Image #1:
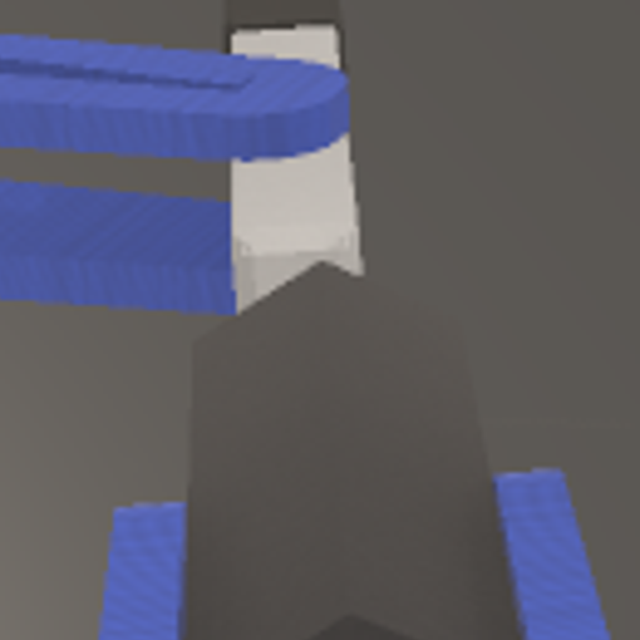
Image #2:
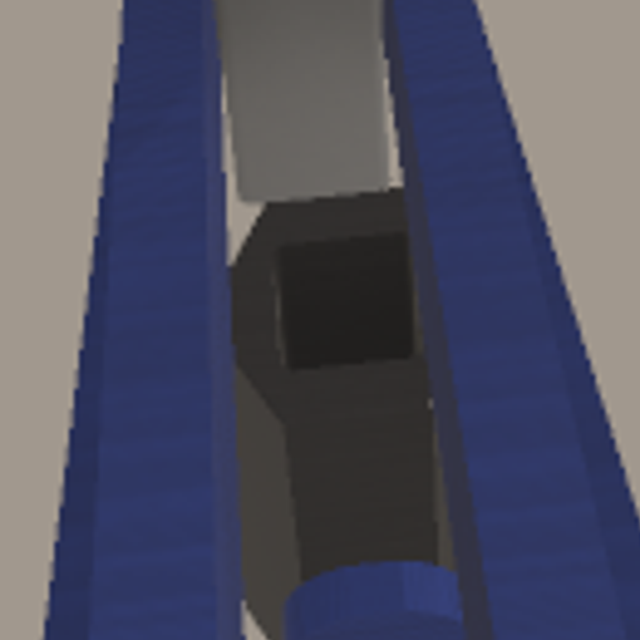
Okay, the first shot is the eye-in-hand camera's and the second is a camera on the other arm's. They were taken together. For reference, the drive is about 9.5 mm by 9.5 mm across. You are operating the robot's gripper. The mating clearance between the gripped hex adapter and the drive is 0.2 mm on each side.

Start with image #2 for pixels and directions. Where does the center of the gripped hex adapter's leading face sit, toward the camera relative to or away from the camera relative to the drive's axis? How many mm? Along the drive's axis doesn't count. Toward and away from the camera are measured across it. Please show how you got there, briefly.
Image #2: leading end at [346, 300], drive at [310, 146]
Image #1: leading end at [332, 398], drive at [299, 291]
Let g be the gap along the axis, d the offset away from image #2's camera, and s the offset to the right in image #2
s ≈ 1.5 mm
In image #2 it looks 10.8 mm out along the axis: 0.54 g - 0.84 d + 0.01 s = 10.8
In image #1 it looks 1.8 mm across the axis (right is positive): 1.0 d - 0.03 s = 1.8
Solving: g = 22.8 mm, d = 1.8 mm
Answer: 1.8 mm away
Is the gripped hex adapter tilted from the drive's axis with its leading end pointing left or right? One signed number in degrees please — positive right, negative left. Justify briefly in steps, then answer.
Leading end at [346, 300]
30 mm back along its center line: [362, 497]
If it were straight, that would be at [362, 497]
The difference has a component of 0.0 px right
At about 12.9 px/mm, that's 0.0 / 12.9 = 0.0 mm
Its tail end leans asin(0.0 / 30) = 0° that way
Answer: 0
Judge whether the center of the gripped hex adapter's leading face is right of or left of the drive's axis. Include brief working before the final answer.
Leading end at [346, 300], drive at [310, 146]
Gap along the axis ≈ 22.7 mm
Pushed straight on, it lands at [332, 119]
Its miss has a component of 24.3 px right
Scale that way ≈ 15.71 px/mm
Offset = 24.3 / 15.71 = 1.5 mm
Answer: right
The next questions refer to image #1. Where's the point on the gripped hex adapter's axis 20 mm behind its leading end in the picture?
[343, 537]
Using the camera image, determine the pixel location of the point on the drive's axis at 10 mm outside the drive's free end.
[302, 345]
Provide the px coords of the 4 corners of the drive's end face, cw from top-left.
[241, 247], [348, 239], [355, 335], [250, 344]
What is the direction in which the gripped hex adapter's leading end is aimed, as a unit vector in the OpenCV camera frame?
[-0.12, -0.37, 0.92]
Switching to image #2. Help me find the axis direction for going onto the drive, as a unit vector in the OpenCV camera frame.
[0.00, -0.69, -0.72]
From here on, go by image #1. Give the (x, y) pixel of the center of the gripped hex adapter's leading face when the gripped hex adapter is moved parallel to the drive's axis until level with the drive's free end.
[322, 270]
